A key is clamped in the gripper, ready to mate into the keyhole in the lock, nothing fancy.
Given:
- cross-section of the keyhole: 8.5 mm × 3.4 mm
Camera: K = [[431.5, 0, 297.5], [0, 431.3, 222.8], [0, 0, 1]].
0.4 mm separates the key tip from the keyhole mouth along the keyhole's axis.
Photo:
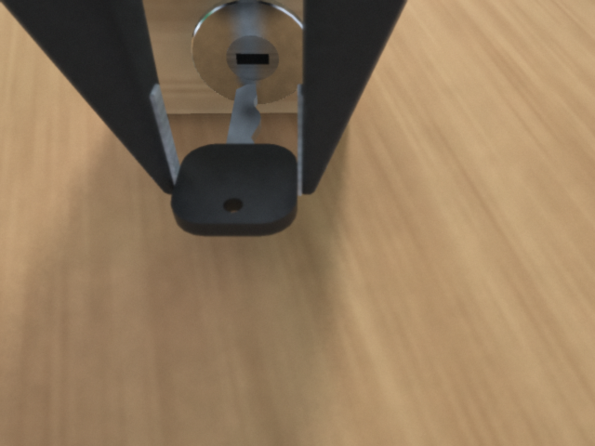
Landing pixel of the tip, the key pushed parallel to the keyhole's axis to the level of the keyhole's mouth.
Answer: (251, 87)
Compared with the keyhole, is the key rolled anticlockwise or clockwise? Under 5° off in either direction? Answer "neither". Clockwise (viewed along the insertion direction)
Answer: neither
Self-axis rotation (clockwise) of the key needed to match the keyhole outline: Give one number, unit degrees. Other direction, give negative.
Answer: 1
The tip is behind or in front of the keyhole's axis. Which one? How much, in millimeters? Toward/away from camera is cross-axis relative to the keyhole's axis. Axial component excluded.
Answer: behind, 9.2 mm
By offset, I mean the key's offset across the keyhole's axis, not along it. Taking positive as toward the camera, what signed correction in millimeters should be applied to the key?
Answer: +9.2 mm
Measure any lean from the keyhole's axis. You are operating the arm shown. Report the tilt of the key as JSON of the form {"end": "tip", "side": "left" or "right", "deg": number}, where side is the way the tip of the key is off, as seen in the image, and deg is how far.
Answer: {"end": "tip", "side": "right", "deg": 3}
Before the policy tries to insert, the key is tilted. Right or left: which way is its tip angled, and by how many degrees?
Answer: Right, 3 degrees
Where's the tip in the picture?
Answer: (251, 88)
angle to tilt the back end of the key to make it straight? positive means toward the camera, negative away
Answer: -11°
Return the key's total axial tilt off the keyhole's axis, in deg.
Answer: 11°
